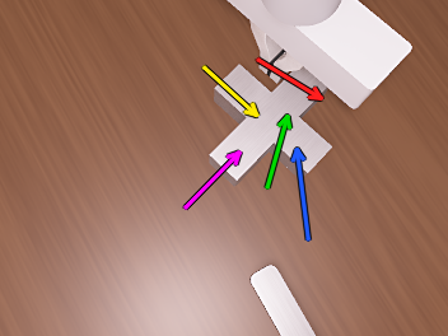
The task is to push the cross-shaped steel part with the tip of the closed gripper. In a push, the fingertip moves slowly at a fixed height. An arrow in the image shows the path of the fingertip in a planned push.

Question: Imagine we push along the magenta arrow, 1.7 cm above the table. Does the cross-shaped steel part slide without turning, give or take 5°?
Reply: Yes
